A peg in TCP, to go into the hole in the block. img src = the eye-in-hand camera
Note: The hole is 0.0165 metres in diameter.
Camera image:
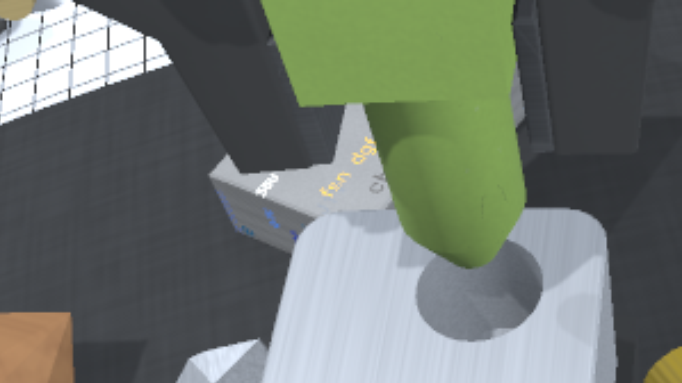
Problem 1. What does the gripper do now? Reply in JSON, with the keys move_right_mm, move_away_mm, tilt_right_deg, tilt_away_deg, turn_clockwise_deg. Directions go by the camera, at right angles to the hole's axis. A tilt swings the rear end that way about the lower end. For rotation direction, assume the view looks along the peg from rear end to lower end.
{"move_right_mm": -0.5, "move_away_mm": -0.5, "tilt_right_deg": 0, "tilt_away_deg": 0, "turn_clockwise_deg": 0}
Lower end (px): (472, 247)
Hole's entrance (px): (479, 287)
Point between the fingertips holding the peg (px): (438, 111)
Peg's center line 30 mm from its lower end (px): (430, 73)
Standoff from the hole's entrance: 7.7 mm
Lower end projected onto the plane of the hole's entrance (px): (481, 283)
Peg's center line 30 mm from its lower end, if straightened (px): (430, 73)
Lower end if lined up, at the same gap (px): (470, 251)
